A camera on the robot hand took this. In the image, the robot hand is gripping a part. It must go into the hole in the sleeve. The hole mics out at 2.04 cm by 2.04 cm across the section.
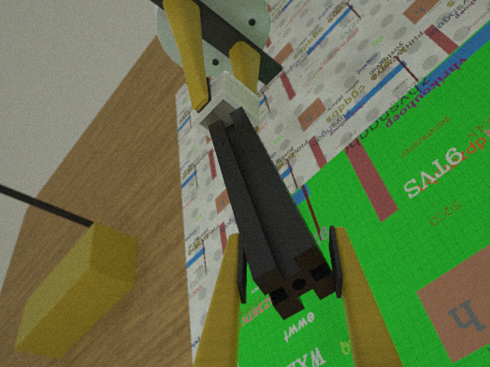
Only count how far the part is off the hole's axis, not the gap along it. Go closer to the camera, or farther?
Farther.
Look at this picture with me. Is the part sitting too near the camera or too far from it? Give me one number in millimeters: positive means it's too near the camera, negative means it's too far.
+1.6 mm
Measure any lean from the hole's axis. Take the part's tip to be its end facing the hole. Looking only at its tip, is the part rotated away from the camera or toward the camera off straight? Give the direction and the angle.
Away from the camera, 14°
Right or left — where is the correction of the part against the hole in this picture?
Left
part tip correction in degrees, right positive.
10
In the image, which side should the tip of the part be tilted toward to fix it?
Right
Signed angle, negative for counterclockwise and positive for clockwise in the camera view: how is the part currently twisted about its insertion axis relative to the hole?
21°
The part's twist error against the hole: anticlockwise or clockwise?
The twist error is clockwise.
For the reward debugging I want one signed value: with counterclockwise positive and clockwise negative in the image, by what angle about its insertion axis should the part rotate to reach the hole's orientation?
21°
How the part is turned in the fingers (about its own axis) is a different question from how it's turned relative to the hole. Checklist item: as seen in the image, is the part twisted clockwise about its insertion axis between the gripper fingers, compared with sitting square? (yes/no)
No
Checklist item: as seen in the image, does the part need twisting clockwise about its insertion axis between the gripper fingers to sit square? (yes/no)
Yes
